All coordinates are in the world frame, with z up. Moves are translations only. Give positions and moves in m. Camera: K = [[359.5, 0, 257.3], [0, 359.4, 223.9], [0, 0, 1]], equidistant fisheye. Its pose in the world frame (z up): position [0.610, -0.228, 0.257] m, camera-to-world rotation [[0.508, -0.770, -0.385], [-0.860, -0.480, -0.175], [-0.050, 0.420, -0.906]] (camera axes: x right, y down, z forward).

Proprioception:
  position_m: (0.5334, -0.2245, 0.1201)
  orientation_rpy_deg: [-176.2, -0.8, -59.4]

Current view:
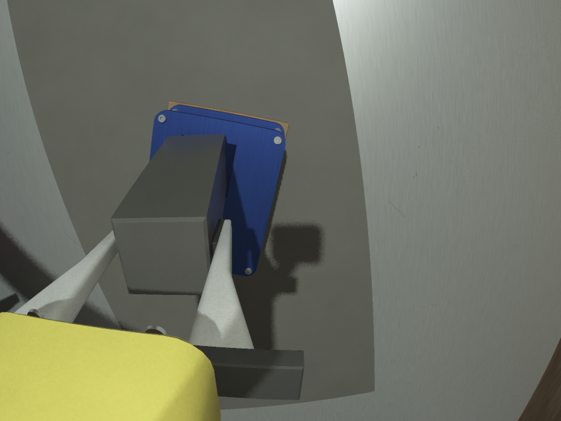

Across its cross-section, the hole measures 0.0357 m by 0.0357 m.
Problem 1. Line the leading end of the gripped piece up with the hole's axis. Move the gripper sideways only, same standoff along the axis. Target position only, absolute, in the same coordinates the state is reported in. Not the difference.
(0.5315, -0.2297, 0.1201)
